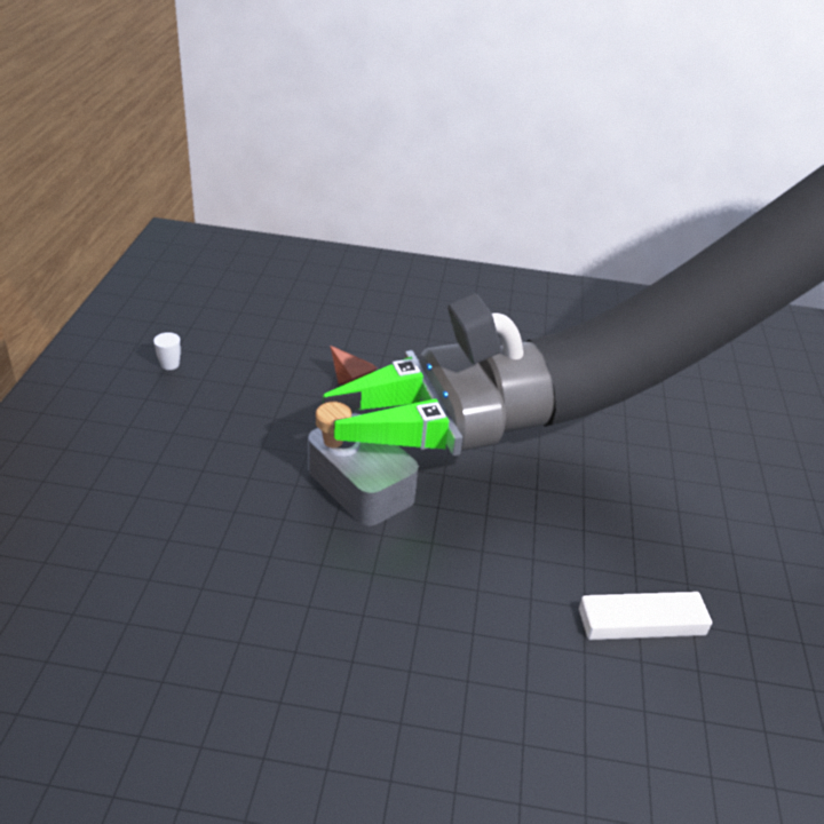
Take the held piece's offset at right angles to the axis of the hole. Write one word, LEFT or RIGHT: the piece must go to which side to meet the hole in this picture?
RIGHT

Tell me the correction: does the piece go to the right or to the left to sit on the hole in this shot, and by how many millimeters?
To the right, 7.4 millimeters

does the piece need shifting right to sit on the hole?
yes
